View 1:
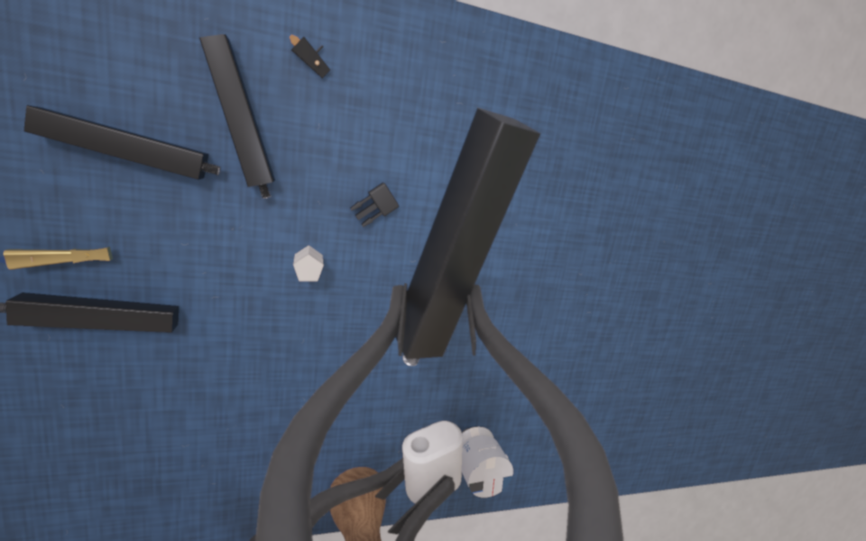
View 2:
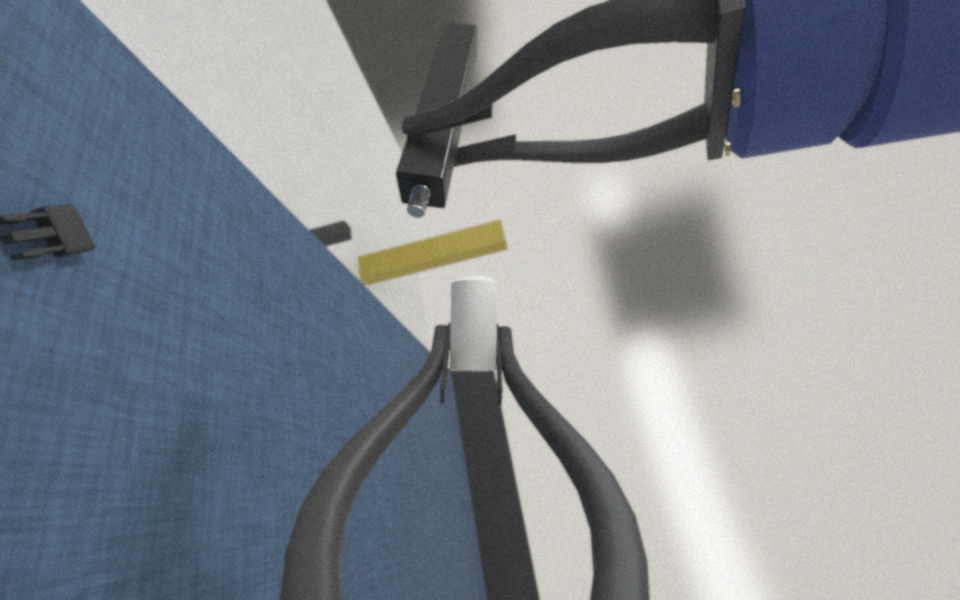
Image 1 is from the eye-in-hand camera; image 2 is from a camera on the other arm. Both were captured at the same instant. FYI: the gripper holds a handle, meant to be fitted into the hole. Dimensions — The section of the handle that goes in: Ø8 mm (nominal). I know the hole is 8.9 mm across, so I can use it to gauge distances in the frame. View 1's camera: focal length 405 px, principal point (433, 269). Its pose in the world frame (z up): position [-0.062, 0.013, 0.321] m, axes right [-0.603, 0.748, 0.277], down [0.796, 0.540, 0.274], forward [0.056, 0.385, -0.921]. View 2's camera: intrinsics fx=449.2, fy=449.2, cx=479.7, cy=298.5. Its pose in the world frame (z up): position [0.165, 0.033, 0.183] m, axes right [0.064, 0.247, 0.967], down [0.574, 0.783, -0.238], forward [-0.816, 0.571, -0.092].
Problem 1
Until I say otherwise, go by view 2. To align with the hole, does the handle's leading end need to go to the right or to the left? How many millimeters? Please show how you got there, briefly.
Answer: Tip at (415, 212), hole at (474, 279)
Gap along the axis ≈ 29.8 mm
Pushed straight in, it lands at (413, 282)
Its miss has a component of 60.6 px to the left
Scale that way ≈ 2.54 px/mm
Offset = 60.6 / 2.54 = 23.9 mm
Answer: 23.9 mm right

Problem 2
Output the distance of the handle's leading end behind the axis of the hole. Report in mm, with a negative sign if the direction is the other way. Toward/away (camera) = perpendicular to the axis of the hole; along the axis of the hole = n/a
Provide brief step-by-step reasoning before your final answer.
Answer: View 2: tip at (415, 212), hole at (474, 279)
View 1: tip at (410, 360), hole at (420, 444)
Let g be the gap along the axis, d the offset away from view 2's camera, and s the offset to the right in view 2
s ≈ -23.9 mm
In view 2 it looks 27.6 mm out along the axis: 0.98 g - 0.22 d - 0.02 s = 27.6
In view 1 it looks -2.9 mm across the axis (right is positive): 0.9 d + 0.43 s = -2.9
Solving: g = 29.5 mm, d = 8.2 mm
Answer: 8.2

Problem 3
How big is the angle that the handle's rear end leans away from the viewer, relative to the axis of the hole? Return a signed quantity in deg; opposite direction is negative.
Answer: 17

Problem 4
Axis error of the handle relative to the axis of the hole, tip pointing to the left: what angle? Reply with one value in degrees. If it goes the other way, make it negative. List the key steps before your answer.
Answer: Tip at (415, 212)
50 mm back along its center line: (437, 127)
If it were straight, that would be at (419, 102)
The difference has a component of 17.7 px to the right
At about 2.24 px/mm, that's 17.7 / 2.24 = 7.9 mm
Its rear end leans asin(7.9 / 50) = 9° that way, so its tip points to the left
Answer: 9
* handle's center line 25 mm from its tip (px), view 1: (426, 321)
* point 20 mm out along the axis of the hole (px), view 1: (418, 415)
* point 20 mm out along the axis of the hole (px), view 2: (474, 230)
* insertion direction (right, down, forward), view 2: [-0.01, 0.98, -0.17]
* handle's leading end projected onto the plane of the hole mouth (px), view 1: (412, 403)
